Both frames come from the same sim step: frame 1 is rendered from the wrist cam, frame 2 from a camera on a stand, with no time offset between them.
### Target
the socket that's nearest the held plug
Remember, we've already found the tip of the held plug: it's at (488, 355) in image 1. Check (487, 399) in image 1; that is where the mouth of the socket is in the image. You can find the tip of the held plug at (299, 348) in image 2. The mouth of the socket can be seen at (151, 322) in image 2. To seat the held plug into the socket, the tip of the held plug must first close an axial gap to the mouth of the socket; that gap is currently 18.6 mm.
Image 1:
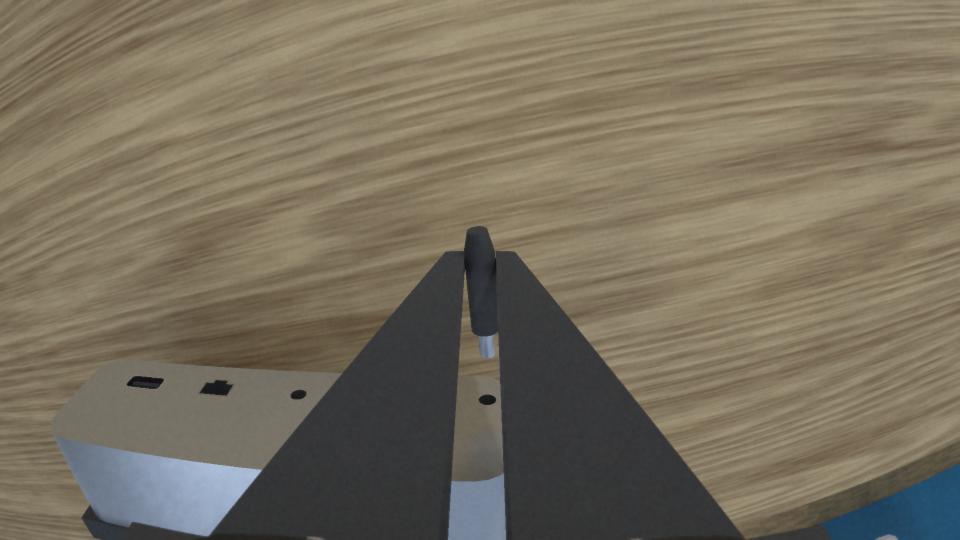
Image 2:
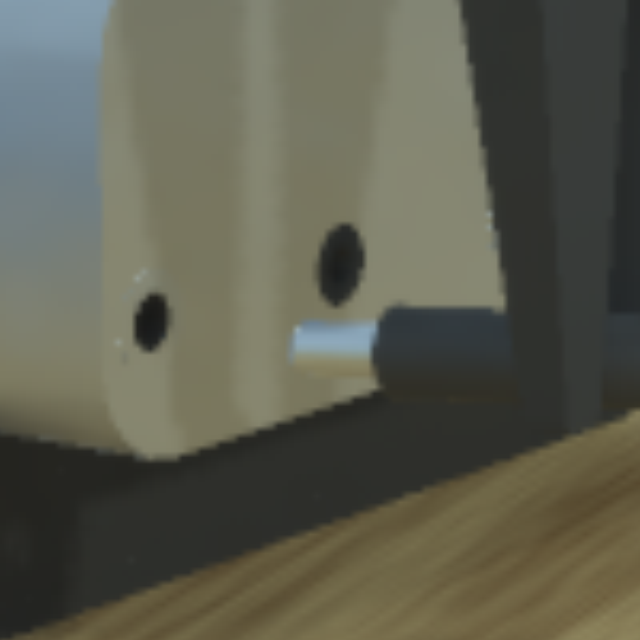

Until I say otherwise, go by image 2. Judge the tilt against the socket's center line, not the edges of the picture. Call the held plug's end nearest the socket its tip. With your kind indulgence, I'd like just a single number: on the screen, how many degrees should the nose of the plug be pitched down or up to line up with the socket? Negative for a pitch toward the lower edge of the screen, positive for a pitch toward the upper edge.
+5.4°
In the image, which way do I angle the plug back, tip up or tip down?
Tip up
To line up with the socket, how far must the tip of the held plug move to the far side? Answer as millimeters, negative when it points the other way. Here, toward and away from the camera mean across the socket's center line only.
0.1
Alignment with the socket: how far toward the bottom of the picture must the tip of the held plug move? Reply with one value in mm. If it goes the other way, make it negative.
-0.3
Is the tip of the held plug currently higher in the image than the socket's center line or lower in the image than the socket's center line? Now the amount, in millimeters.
Lower, 0.3 mm
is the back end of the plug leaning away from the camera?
yes
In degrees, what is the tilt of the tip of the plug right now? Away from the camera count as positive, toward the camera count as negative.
-3.0°
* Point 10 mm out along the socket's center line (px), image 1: (487, 376)
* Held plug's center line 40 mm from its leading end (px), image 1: (478, 247)
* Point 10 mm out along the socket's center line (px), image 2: (231, 334)
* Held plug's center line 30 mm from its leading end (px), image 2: (564, 359)
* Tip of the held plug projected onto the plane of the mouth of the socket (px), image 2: (150, 325)
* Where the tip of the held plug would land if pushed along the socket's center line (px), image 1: (487, 399)
